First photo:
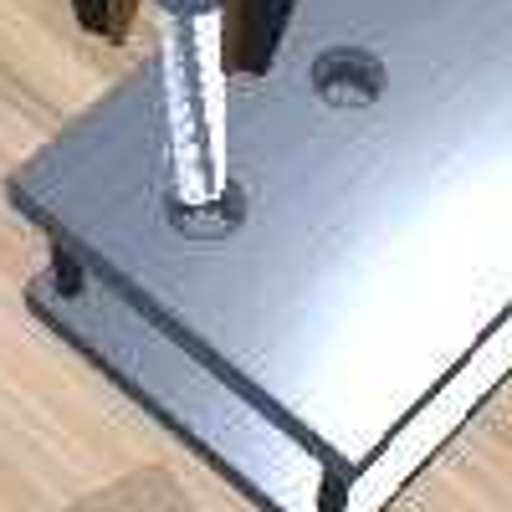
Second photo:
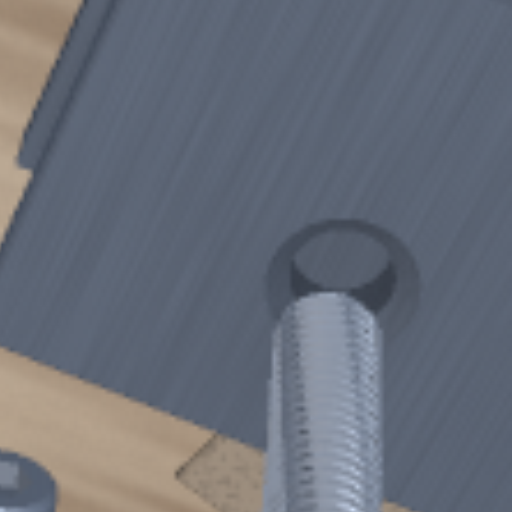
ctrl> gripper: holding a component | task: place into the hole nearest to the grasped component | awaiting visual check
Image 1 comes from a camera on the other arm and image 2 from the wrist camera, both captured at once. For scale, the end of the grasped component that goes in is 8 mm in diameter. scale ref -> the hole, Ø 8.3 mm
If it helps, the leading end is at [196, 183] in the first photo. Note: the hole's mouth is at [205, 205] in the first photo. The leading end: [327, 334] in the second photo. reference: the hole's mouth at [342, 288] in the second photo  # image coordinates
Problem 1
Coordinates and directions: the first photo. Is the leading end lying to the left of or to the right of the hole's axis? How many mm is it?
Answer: 1.3 mm left
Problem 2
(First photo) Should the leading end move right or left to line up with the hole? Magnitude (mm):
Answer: 1.3 mm right
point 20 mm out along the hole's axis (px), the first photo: [208, 127]
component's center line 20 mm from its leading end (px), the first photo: [194, 102]
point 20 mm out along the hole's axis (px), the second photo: [346, 420]
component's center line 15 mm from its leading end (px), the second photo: [324, 440]
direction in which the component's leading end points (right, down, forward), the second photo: [0.02, -0.52, 0.85]
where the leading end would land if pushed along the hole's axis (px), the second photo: [327, 296]
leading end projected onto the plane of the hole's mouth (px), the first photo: [196, 207]
